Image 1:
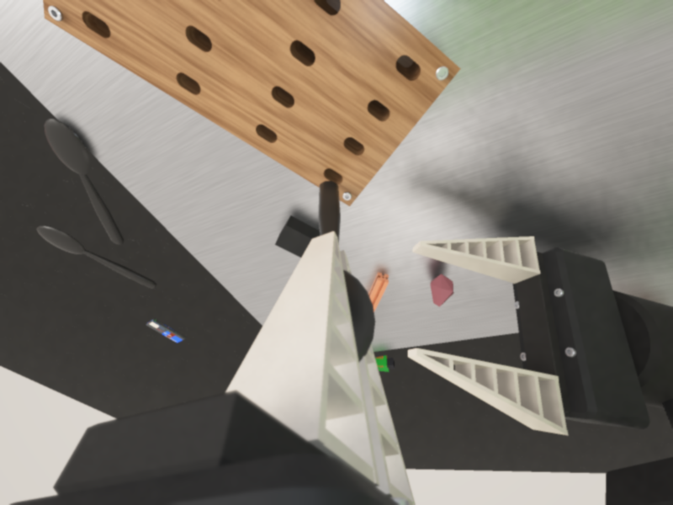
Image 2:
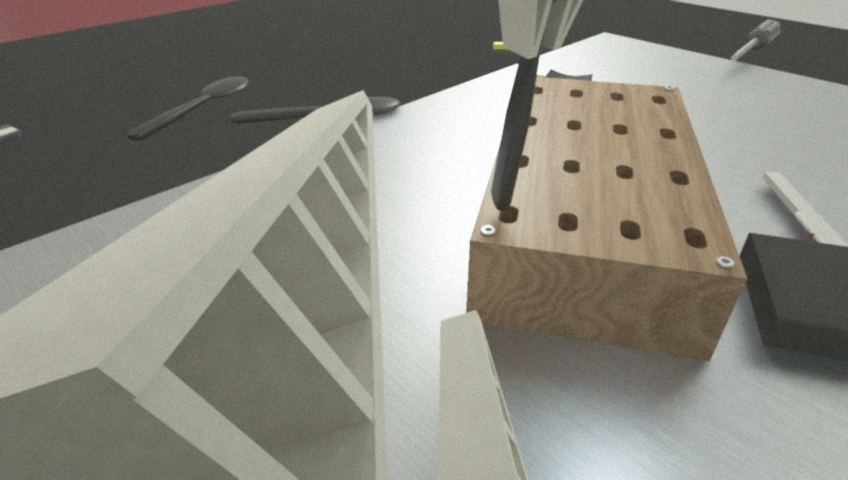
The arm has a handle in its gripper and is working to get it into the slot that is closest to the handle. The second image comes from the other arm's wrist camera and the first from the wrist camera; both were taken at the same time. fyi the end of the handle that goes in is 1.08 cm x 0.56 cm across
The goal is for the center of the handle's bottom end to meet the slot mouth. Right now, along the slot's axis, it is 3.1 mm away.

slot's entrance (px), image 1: (333, 176)
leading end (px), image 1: (328, 183)
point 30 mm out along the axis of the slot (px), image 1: (325, 204)
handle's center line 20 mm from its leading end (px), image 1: (329, 201)
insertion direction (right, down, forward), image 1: [0.11, -0.66, 0.75]
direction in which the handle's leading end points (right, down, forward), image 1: [-0.03, -0.64, 0.77]
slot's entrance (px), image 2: (508, 214)
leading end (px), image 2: (499, 205)
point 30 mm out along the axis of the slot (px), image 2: (516, 137)
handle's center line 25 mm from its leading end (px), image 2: (511, 146)
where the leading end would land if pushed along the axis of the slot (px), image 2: (498, 212)
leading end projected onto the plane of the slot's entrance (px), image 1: (329, 181)
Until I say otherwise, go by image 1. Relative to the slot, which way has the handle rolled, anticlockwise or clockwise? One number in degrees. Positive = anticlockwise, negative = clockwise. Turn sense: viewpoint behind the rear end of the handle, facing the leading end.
+30
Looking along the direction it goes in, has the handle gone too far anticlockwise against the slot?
Yes
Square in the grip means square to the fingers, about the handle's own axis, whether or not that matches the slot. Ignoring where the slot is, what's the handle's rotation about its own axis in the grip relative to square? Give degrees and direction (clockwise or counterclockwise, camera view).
25° clockwise
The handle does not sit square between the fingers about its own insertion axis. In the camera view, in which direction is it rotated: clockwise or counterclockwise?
Clockwise
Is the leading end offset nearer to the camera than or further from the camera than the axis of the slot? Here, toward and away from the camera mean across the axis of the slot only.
further
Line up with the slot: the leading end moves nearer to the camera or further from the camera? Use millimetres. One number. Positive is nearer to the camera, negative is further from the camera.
+3.5
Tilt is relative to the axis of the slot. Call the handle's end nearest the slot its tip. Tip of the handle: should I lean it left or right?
Right.
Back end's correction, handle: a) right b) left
b
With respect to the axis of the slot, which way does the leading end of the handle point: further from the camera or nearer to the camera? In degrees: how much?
4 deg further
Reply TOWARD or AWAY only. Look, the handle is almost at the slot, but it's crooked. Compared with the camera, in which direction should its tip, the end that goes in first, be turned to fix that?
TOWARD
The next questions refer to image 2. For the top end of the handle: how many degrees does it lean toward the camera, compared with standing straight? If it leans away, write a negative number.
+7°
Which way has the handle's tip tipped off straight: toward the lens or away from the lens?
Away from the lens, by 7°.
